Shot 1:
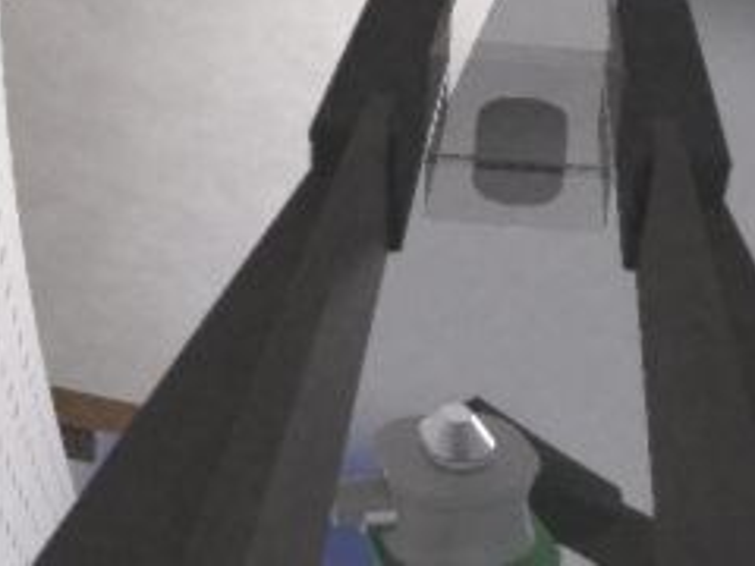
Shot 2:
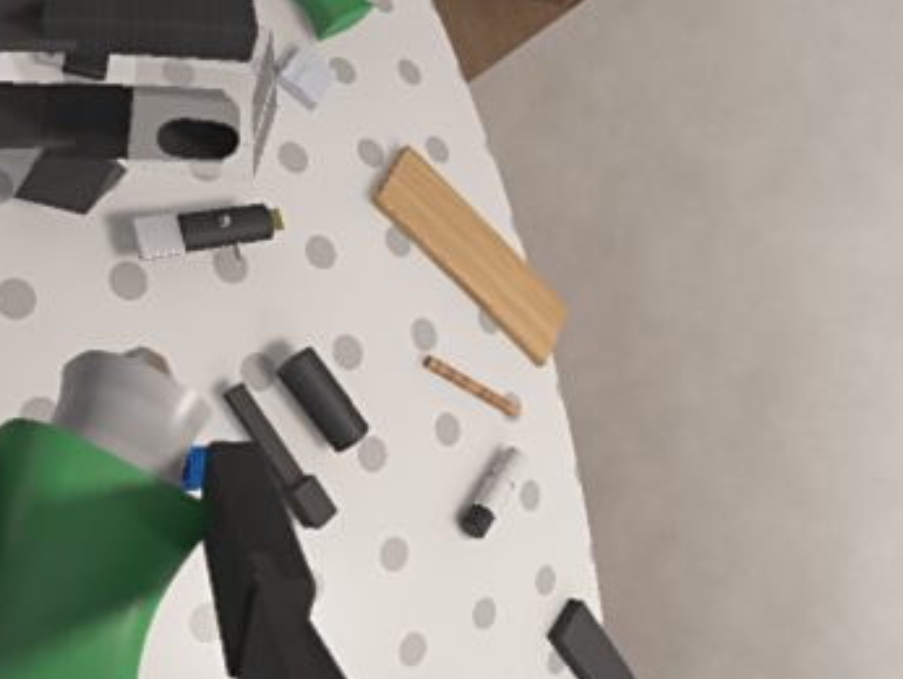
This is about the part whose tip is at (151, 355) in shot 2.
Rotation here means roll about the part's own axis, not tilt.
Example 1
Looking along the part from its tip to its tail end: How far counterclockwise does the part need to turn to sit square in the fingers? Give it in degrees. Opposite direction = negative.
-23
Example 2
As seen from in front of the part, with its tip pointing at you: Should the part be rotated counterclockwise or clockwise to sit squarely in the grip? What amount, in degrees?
clockwise, 23°
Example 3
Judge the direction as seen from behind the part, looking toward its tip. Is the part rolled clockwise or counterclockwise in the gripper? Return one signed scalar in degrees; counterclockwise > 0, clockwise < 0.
-23
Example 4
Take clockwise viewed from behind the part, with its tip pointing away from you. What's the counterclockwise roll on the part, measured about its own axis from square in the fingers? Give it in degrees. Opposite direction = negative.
-23
